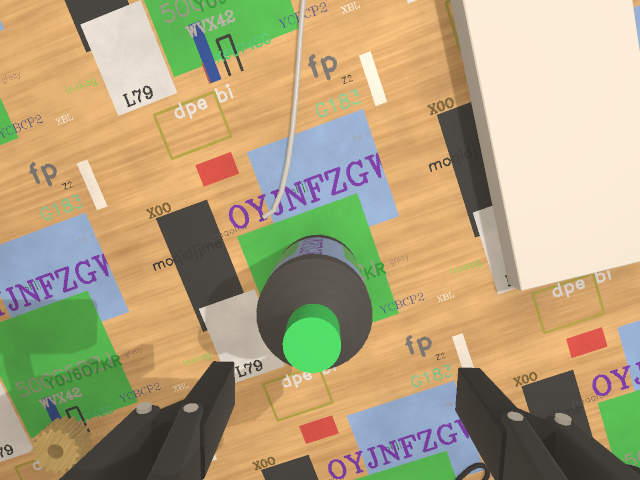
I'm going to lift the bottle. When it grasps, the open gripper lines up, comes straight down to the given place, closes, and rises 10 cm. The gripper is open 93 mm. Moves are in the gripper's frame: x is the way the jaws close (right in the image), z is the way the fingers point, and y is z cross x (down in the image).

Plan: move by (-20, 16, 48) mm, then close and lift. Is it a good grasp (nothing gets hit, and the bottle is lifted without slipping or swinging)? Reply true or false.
false

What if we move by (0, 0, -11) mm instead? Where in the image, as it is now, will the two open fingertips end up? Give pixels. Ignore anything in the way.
(229, 396) and (464, 403)

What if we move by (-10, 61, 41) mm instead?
(232, 453) and (405, 458)
